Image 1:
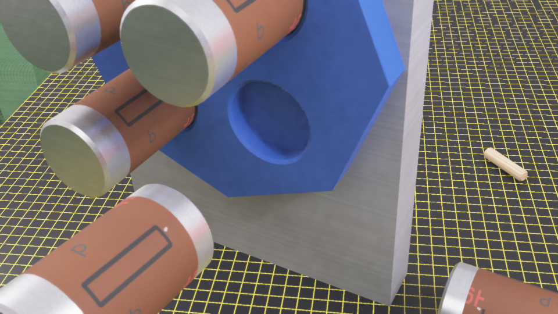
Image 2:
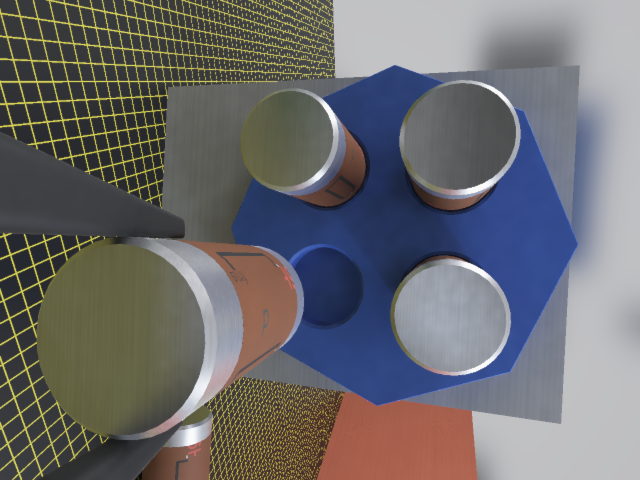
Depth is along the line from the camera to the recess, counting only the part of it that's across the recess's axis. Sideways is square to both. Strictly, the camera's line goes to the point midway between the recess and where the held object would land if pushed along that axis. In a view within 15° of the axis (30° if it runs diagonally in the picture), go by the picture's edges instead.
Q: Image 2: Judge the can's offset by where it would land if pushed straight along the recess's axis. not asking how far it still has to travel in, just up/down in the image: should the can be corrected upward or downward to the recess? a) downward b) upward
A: a
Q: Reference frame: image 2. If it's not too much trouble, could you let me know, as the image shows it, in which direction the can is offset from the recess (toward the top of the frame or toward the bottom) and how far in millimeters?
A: Toward the top of the frame, 4.5 mm
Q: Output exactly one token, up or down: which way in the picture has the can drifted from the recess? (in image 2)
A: up
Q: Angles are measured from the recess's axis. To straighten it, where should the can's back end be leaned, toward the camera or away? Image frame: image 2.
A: It should be leaned away from the camera.
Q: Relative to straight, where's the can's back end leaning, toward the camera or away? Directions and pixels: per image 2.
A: It's leaning toward the camera.
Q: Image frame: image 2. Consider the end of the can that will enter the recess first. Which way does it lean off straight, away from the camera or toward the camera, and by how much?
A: Away from the camera, 4.5°
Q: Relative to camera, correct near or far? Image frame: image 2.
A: Near
